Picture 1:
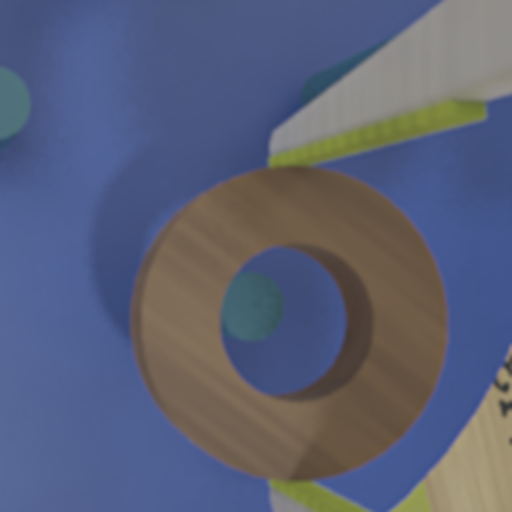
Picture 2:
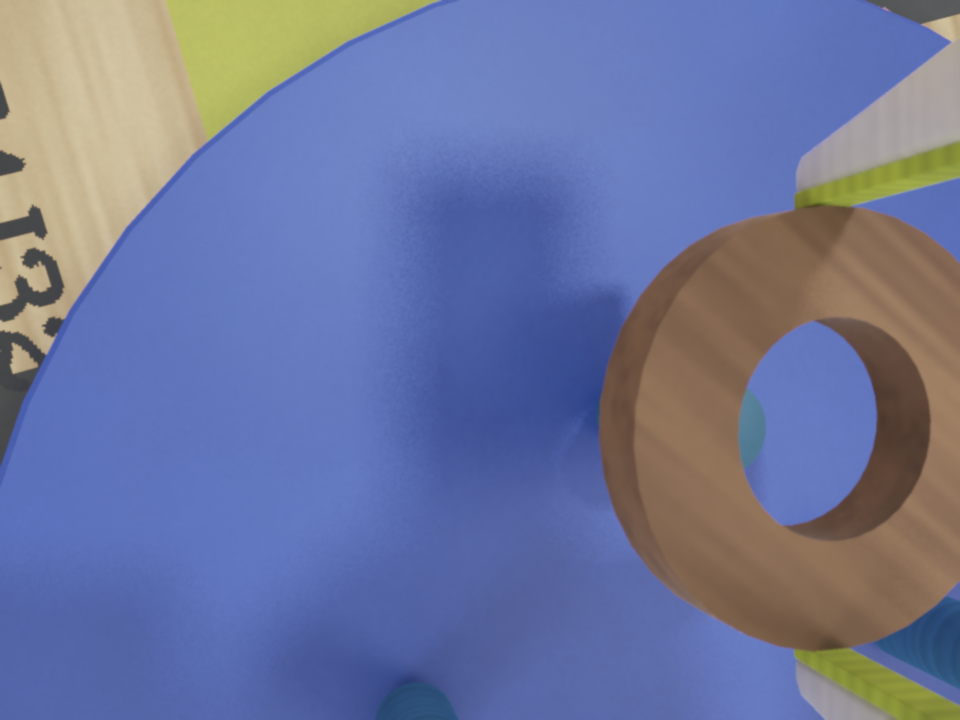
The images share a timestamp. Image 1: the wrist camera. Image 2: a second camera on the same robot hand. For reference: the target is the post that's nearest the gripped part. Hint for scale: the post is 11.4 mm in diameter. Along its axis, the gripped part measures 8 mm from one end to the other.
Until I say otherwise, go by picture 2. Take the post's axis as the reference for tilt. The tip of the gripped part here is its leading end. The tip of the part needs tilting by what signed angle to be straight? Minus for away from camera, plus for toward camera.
-7°
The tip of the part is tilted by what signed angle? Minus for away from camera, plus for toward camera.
+7°
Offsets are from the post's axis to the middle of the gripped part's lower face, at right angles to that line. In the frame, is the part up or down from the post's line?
It's up from the line in the frame.
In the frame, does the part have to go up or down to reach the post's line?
It has to go down in the frame.
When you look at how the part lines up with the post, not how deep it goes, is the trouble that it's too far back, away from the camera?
Yes
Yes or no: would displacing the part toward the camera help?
Yes
